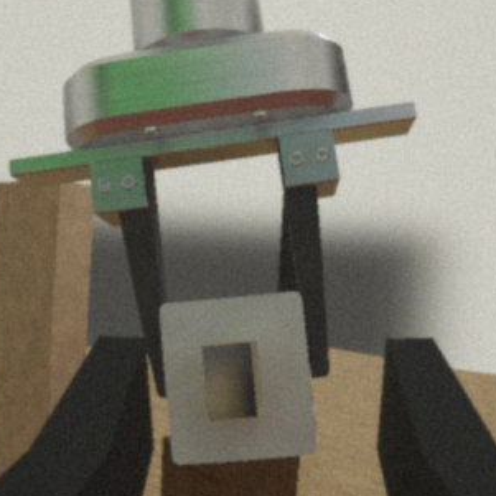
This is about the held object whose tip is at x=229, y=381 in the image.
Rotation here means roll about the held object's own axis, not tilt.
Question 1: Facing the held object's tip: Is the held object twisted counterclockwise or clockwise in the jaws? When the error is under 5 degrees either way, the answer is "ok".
ok
